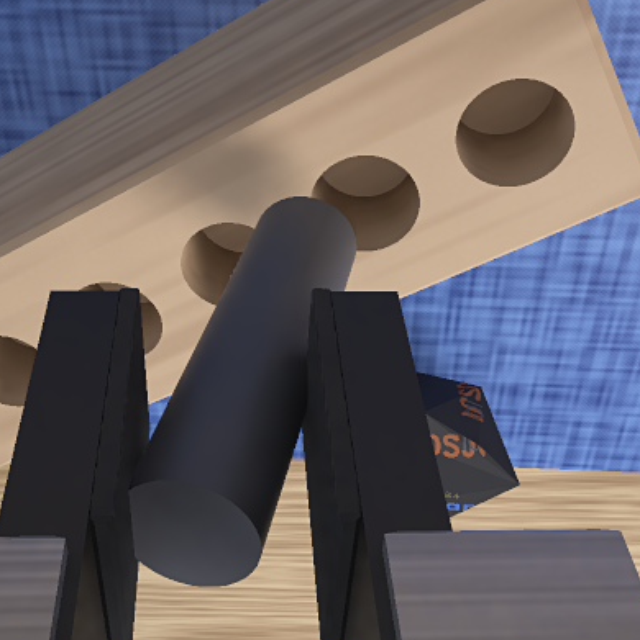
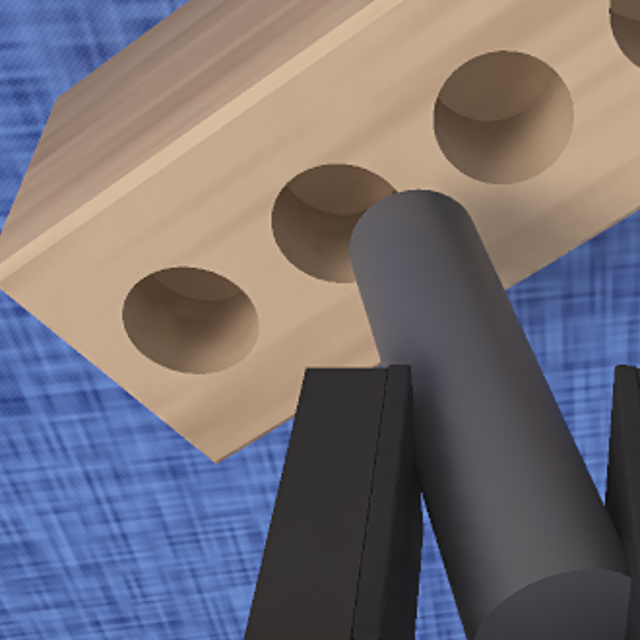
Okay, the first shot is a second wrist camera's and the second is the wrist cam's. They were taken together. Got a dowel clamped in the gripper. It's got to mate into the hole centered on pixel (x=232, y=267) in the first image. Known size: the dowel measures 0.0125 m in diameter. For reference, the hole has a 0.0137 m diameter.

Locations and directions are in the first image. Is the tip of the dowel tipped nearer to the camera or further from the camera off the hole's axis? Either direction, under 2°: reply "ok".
ok
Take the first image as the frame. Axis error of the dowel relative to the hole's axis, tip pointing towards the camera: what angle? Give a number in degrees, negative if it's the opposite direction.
-1
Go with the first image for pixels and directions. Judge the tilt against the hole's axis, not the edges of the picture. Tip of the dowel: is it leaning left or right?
Right.
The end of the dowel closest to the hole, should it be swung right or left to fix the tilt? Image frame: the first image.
It should be swung left.
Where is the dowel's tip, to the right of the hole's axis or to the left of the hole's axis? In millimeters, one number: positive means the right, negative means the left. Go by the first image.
8.7
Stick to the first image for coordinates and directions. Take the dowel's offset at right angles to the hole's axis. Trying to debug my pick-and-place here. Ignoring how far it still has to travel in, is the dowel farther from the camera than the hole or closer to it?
Closer
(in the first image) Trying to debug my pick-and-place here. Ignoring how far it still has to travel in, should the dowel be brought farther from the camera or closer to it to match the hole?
Farther
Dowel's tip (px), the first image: [305, 243]
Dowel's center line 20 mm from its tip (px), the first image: [266, 338]
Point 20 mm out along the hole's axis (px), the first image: [213, 362]
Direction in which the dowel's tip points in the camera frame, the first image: [0.22, -0.60, 0.77]
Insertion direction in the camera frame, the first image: [0.07, -0.64, 0.76]
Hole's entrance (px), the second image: [504, 120]
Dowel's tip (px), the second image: [413, 247]
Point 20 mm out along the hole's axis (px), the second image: [530, 227]
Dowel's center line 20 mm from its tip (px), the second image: [463, 375]
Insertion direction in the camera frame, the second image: [-0.16, -0.67, 0.72]
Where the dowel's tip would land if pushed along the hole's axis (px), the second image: [410, 209]
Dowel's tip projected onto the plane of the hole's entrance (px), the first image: [308, 212]
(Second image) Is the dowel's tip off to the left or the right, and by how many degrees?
The left, 9°
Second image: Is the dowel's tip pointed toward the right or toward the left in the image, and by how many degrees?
Toward the left, 9°
